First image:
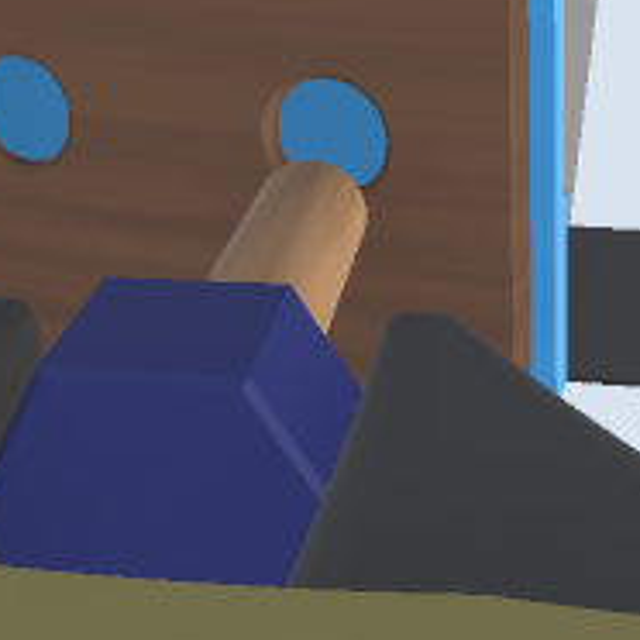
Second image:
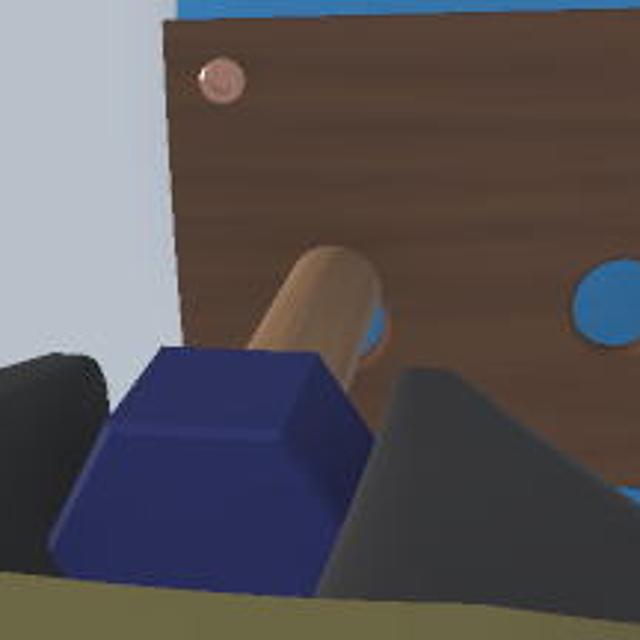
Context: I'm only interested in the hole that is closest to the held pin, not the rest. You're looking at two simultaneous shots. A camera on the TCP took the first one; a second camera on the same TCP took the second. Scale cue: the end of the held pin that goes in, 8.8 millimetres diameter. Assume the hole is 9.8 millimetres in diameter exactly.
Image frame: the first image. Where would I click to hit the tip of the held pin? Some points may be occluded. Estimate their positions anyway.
(313, 208)
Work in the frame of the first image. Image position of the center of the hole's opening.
(325, 139)
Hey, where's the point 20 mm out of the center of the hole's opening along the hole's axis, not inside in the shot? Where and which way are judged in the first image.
(229, 223)
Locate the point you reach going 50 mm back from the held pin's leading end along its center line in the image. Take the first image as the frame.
(161, 529)
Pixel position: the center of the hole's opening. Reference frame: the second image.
(335, 324)
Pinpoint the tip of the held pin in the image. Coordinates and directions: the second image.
(336, 286)
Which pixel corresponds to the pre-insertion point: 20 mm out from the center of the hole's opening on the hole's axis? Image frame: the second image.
(342, 407)
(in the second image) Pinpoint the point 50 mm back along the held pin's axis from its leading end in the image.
(209, 558)
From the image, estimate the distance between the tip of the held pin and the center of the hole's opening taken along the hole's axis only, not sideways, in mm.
2.8 mm
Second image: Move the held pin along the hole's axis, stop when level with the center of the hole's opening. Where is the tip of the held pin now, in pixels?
(335, 276)
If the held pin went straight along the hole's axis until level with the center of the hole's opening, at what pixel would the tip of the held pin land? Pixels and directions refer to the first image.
(325, 197)
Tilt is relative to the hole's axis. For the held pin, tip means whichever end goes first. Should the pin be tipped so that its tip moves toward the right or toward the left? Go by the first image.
Its tip should move toward the right.
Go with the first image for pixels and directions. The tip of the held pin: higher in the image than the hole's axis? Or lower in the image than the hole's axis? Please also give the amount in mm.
lower, 4.9 mm
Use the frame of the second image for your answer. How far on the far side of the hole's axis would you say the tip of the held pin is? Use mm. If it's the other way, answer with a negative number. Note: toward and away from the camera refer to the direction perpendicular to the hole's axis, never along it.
-4.9
